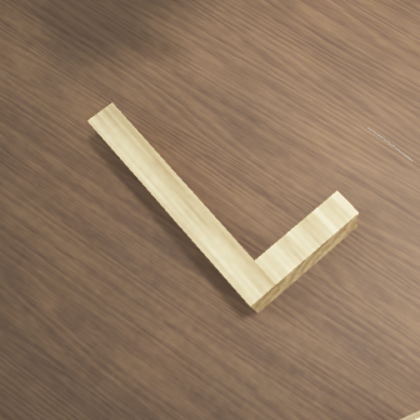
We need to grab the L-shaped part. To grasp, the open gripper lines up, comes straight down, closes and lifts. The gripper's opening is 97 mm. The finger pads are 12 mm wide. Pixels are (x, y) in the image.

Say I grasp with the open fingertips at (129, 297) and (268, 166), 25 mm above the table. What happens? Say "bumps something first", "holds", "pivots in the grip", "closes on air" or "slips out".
closes on air
